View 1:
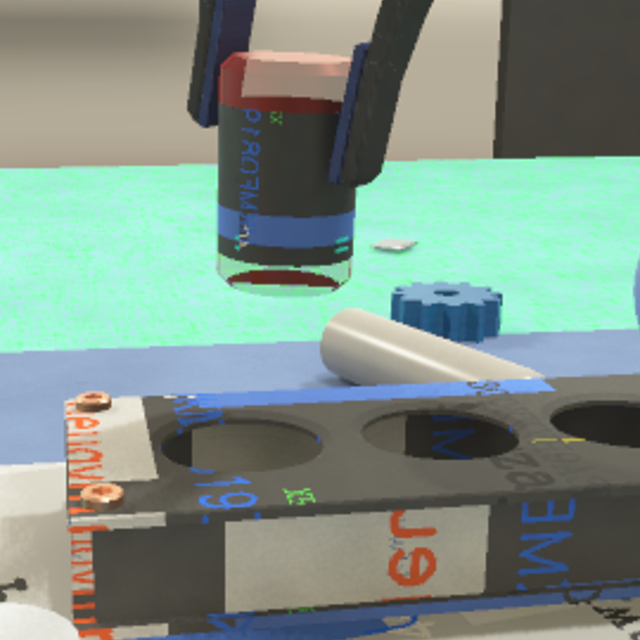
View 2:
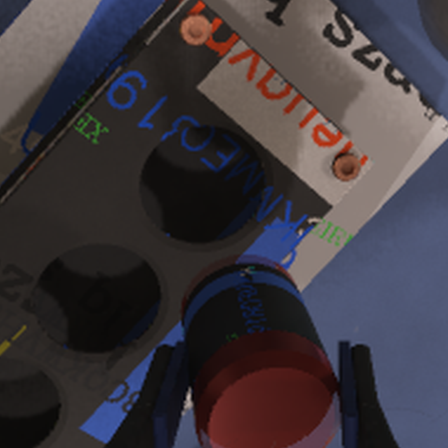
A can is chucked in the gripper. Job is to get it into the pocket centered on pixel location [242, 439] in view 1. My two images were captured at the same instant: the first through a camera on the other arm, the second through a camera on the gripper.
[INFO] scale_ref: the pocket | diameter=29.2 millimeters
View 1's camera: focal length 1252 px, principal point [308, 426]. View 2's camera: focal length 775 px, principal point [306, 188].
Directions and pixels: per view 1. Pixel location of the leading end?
[283, 282]
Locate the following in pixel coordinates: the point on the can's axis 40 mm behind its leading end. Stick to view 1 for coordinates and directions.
[292, 58]
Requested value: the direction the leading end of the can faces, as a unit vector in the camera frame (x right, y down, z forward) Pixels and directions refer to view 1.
[-0.04, 0.93, 0.36]
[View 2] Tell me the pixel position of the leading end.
[240, 304]
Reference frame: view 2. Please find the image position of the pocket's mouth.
[204, 187]
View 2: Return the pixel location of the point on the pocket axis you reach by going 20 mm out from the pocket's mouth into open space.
[217, 221]
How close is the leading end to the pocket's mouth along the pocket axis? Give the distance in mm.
24.9 mm
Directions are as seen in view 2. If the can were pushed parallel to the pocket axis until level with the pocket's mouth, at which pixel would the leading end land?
[221, 254]
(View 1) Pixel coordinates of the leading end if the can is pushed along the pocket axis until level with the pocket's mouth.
[282, 410]
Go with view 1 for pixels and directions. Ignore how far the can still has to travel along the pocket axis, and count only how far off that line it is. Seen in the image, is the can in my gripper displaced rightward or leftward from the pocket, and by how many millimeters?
Rightward, 7.5 mm
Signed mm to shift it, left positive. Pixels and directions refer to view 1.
7.5 mm
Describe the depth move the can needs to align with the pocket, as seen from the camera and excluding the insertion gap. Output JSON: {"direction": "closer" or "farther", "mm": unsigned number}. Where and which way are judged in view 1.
{"direction": "closer", "mm": 16.0}
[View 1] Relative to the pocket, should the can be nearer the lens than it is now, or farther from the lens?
Nearer
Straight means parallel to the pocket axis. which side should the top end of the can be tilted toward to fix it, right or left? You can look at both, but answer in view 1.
left
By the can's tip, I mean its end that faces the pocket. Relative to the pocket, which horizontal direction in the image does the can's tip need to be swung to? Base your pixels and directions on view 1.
Right
